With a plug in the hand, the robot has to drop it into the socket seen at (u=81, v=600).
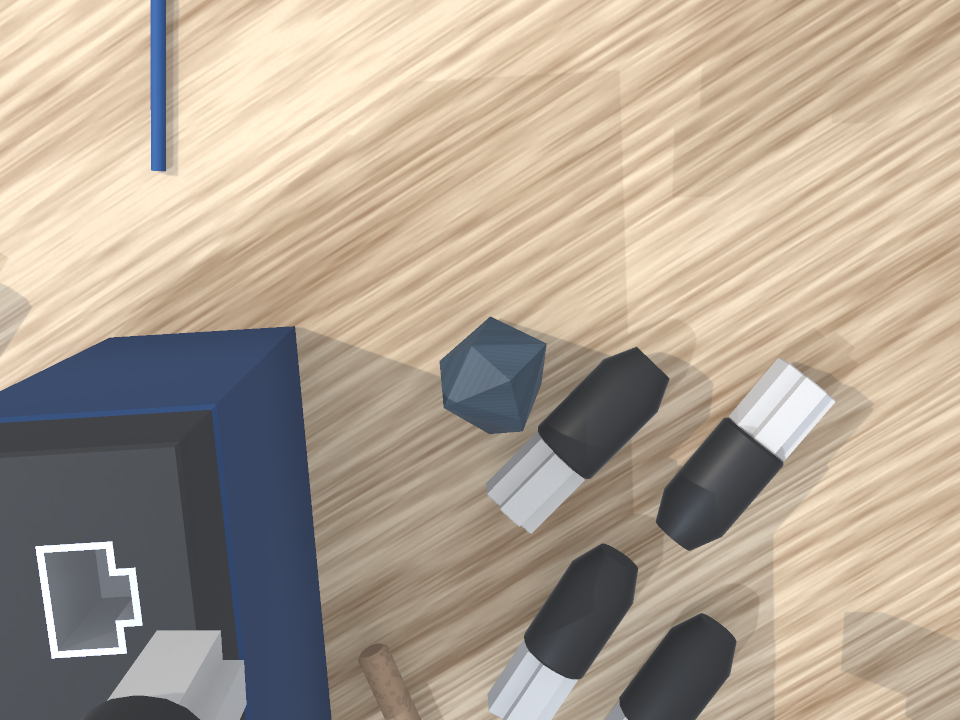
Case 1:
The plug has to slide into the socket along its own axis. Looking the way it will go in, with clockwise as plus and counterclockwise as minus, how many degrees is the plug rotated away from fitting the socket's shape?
+3°

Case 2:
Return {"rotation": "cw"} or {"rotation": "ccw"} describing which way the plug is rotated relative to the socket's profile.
{"rotation": "cw"}

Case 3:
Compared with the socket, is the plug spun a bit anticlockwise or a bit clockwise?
clockwise

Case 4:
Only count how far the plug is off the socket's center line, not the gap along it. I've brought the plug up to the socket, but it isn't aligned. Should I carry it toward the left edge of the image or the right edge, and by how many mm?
The left edge, 15 mm

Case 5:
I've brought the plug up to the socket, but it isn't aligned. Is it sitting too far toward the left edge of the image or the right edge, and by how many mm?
The right edge, 15 mm

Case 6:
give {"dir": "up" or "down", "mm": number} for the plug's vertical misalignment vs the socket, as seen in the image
{"dir": "down", "mm": 4}

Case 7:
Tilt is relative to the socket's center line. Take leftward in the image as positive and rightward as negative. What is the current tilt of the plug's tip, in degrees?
-2°

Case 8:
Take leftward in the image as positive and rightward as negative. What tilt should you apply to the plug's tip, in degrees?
2°

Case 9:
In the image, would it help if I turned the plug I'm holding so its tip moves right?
No
